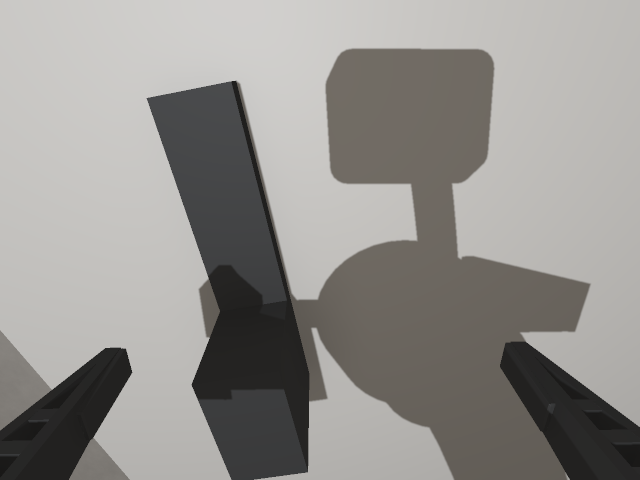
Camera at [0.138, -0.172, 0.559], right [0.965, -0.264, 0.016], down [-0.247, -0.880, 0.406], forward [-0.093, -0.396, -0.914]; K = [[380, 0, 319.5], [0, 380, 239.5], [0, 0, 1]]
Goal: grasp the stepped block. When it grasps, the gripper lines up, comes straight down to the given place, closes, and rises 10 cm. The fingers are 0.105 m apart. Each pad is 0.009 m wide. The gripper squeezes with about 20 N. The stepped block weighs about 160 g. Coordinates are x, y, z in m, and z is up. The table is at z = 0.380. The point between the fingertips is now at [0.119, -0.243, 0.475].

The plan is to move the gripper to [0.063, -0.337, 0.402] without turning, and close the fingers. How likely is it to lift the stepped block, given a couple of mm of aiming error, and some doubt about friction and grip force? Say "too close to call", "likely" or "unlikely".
too close to call
